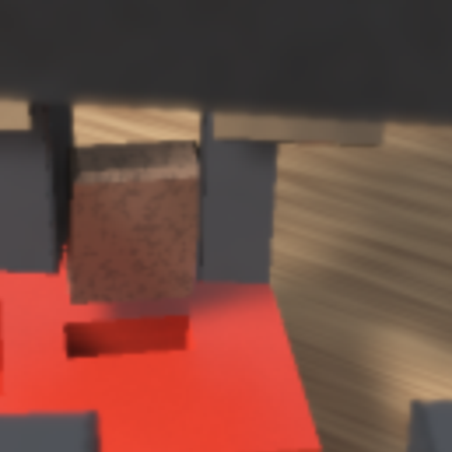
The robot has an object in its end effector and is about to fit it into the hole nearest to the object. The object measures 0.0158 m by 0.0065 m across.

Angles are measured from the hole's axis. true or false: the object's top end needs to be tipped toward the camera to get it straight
false
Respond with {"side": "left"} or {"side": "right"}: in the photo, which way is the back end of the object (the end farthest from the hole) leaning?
{"side": "right"}
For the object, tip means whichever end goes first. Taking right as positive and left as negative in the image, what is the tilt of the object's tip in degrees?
-3.3°
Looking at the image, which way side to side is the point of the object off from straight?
Left
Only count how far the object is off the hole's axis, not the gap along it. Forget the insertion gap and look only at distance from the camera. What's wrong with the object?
Too far from the camera.
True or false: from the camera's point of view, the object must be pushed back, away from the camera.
False
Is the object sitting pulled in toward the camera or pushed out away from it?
Pushed out away from the camera, 6.5 mm.
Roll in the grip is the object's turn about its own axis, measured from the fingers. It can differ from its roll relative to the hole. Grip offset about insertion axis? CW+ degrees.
-13.0°
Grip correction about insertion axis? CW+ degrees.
+13.0°
